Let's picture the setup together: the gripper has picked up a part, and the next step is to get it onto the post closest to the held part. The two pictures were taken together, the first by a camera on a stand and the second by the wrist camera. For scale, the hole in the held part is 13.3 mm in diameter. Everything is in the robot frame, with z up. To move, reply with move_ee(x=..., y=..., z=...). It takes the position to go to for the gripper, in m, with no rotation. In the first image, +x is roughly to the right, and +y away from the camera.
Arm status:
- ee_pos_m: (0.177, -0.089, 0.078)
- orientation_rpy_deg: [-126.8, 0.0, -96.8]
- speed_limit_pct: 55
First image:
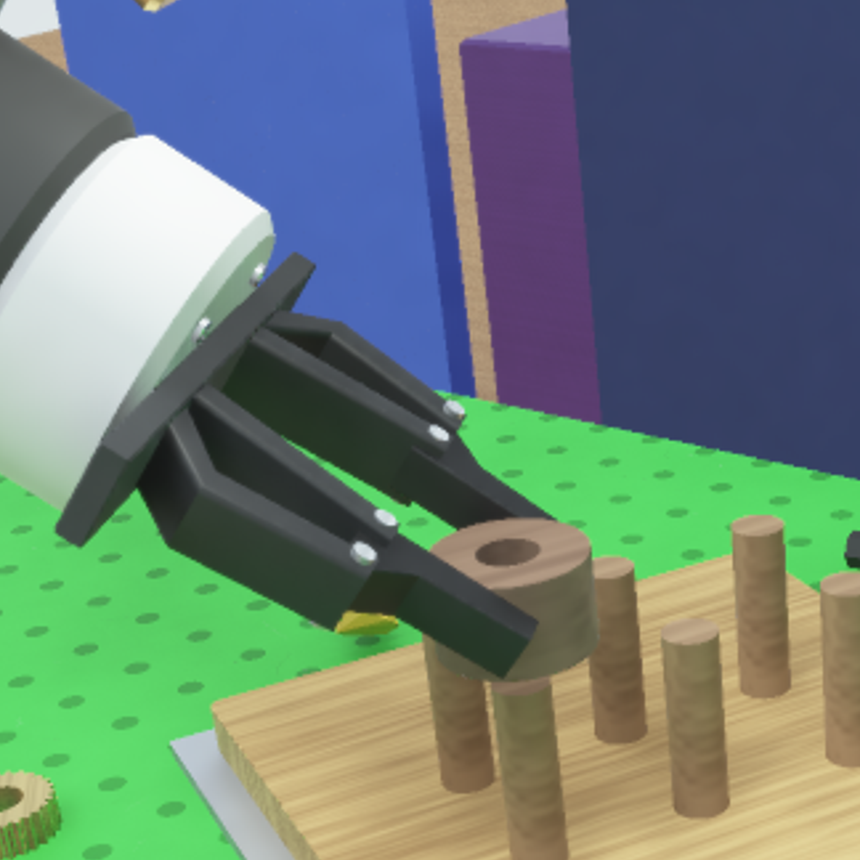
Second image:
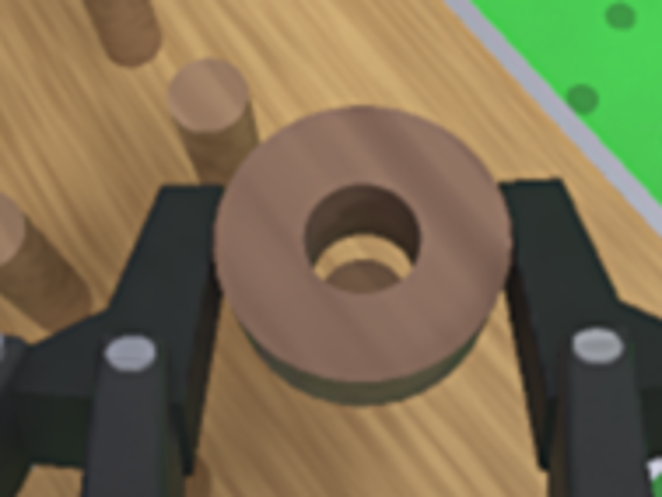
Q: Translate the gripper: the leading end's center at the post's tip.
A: move_ee(x=0.177, y=-0.089, z=0.069)
